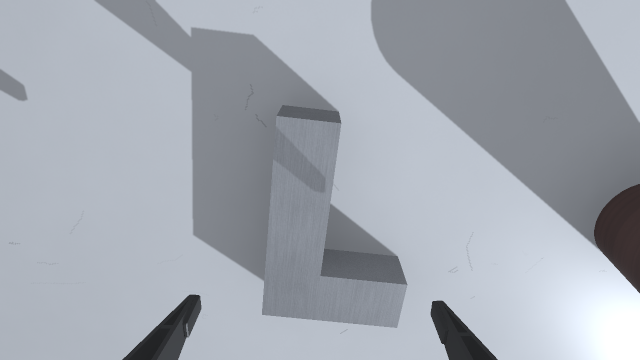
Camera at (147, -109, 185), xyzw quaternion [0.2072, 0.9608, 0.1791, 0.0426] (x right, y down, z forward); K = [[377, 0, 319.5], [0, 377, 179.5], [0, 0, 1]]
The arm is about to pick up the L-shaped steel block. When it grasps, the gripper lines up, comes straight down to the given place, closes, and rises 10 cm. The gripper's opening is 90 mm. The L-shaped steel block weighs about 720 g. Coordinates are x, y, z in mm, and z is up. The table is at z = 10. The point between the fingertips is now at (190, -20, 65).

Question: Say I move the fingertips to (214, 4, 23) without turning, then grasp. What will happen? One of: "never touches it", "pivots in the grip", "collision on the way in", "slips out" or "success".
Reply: collision on the way in
